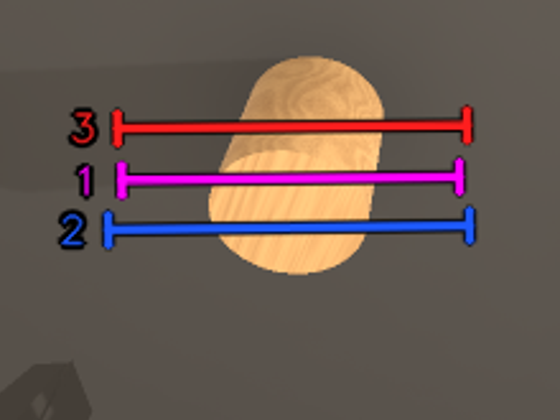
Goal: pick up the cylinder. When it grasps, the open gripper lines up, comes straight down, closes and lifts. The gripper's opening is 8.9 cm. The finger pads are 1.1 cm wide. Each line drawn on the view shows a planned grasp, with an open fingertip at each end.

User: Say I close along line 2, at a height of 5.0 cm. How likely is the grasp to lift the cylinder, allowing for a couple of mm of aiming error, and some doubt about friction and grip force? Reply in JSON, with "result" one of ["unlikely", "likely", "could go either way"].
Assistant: {"result": "unlikely"}
